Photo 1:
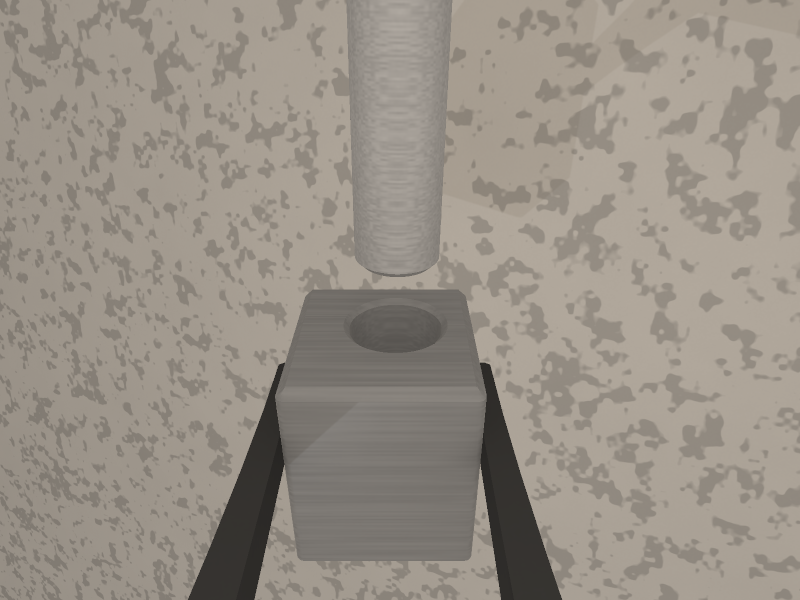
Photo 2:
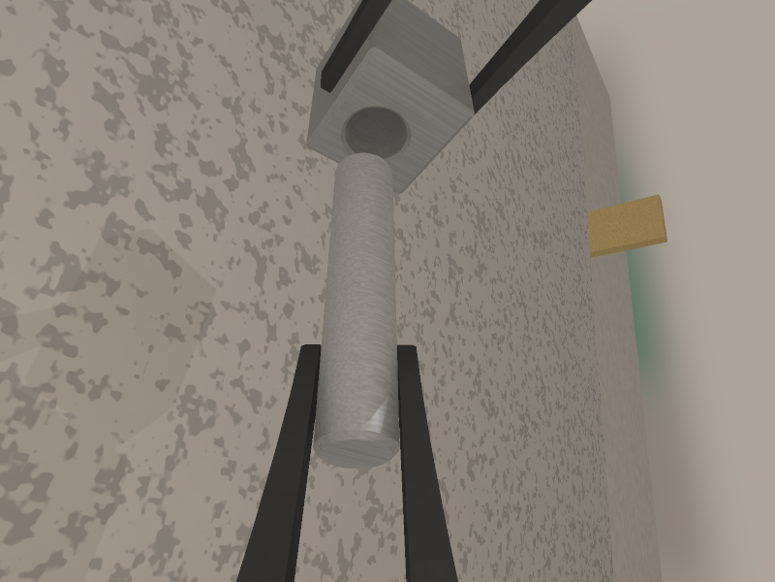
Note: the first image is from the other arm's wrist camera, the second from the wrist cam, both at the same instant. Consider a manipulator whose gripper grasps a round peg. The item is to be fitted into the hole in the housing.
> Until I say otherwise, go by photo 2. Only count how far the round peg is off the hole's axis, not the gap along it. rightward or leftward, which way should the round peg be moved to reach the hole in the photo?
rightward
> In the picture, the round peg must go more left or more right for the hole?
More right
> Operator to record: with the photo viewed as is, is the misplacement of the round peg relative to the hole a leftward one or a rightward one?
Leftward
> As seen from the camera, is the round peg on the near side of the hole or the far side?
far
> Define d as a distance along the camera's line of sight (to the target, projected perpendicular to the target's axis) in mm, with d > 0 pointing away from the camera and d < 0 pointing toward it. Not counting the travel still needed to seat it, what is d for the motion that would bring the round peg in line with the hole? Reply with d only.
-5.1
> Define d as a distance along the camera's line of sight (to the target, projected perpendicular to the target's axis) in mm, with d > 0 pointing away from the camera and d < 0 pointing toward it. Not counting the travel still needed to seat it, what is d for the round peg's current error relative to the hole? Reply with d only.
5.1
